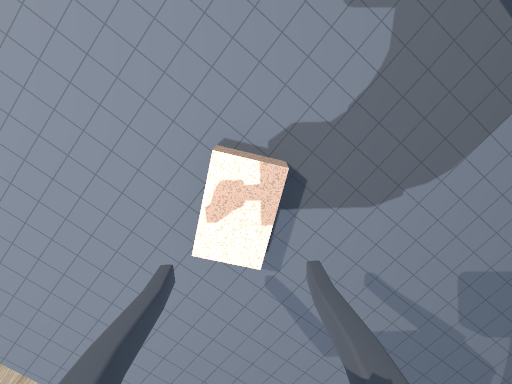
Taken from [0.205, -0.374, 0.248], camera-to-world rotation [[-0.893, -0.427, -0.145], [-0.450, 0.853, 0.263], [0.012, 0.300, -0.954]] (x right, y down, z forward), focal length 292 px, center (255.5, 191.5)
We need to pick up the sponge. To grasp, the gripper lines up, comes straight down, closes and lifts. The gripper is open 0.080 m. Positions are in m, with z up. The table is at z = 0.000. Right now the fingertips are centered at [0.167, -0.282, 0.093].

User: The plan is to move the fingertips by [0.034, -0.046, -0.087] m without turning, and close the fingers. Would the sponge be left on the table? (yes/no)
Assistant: yes

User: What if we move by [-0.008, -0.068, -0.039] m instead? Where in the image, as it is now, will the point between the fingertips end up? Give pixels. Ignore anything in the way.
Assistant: [296, 166]

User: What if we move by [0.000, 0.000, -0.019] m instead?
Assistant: [241, 256]

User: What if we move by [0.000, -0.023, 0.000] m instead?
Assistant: [257, 241]

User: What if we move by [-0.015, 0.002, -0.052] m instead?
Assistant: [259, 244]
